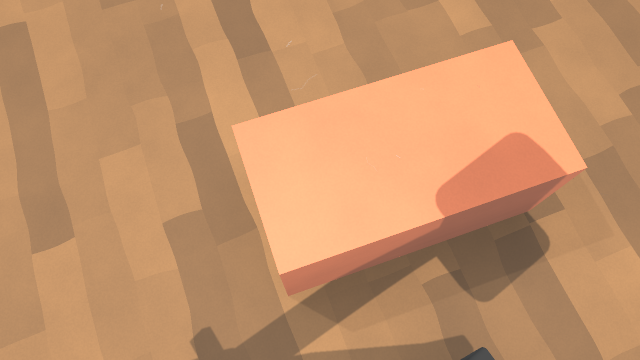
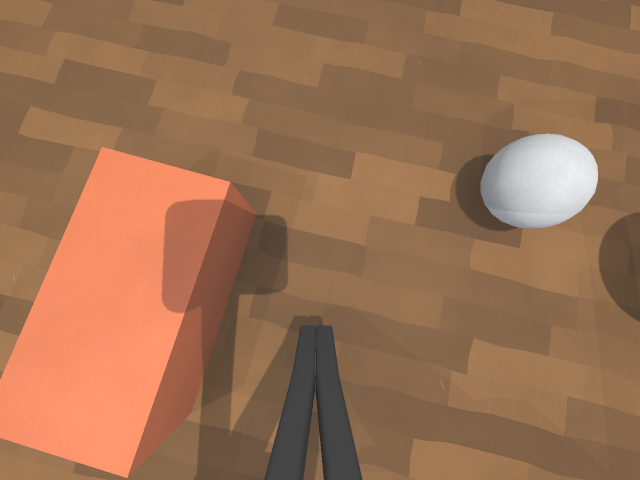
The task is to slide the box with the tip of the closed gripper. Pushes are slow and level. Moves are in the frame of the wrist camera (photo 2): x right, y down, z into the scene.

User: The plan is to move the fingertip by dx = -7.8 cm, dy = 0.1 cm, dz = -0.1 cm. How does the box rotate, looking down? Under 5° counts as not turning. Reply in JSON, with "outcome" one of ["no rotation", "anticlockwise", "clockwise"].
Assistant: {"outcome": "clockwise"}
